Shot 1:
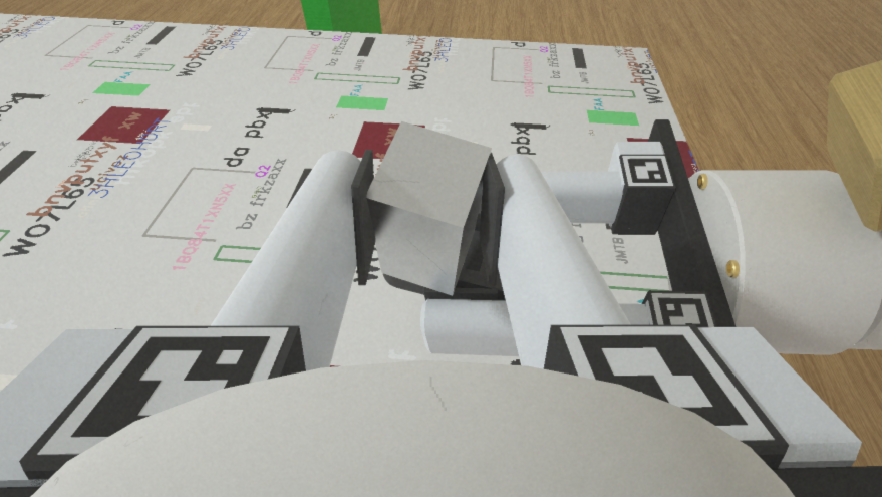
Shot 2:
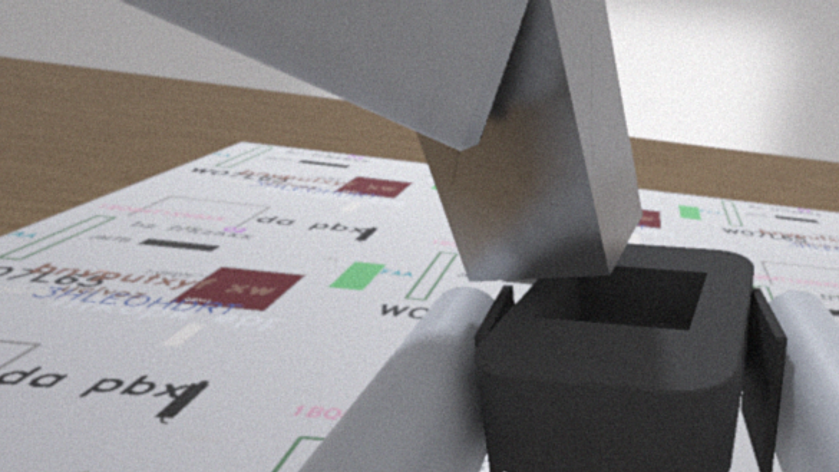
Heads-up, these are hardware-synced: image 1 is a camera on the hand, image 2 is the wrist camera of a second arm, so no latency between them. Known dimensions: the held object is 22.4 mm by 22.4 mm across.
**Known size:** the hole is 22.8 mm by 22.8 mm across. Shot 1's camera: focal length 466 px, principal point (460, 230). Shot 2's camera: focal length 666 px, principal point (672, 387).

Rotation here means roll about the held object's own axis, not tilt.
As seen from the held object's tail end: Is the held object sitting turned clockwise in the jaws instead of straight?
Yes
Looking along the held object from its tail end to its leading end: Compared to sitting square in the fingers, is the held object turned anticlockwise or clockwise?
Clockwise
